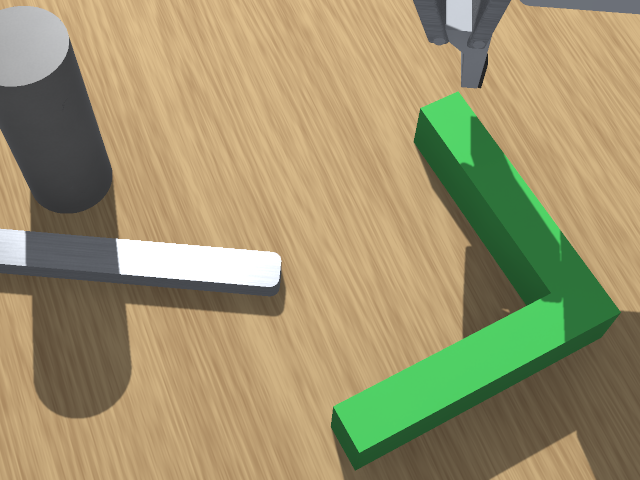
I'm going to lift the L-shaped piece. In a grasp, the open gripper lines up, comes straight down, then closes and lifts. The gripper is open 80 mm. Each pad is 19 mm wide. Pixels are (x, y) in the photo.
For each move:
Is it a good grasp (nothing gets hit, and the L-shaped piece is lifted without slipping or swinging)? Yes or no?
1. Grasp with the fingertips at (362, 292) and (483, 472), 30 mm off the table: No
